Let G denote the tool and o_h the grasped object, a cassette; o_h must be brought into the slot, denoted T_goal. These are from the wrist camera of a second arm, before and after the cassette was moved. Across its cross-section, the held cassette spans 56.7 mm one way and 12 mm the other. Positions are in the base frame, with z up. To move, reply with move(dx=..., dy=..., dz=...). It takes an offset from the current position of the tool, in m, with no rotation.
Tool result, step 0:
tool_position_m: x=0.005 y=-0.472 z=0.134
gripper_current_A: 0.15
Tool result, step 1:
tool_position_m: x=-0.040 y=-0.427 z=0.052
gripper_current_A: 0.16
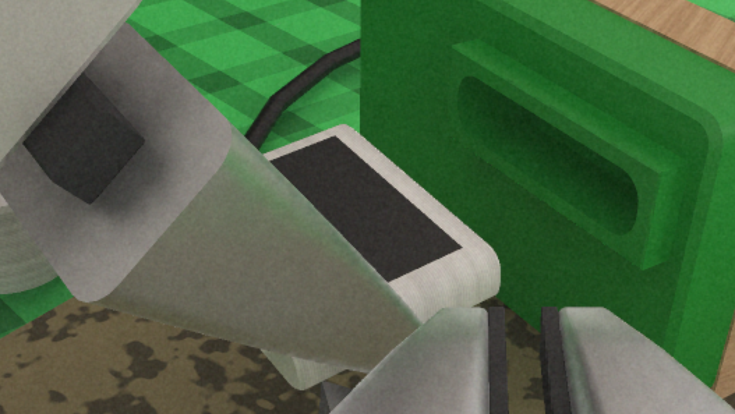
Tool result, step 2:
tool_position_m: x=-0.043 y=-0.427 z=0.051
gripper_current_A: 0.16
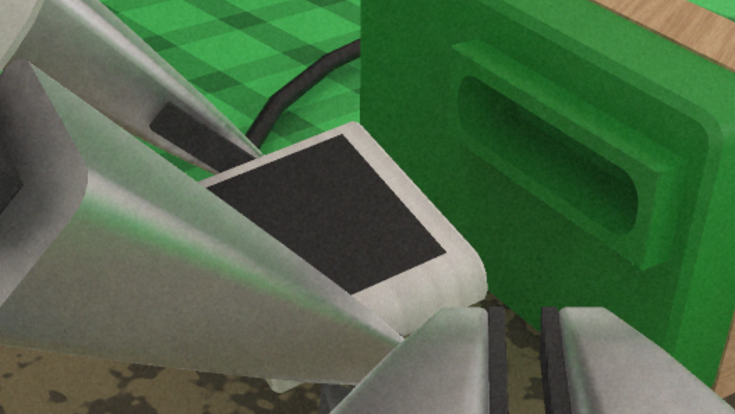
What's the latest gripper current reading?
0.16 A
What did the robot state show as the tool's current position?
x=-0.043 y=-0.427 z=0.051
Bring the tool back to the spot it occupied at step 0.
move(dx=0.048, dy=-0.045, dz=0.083)
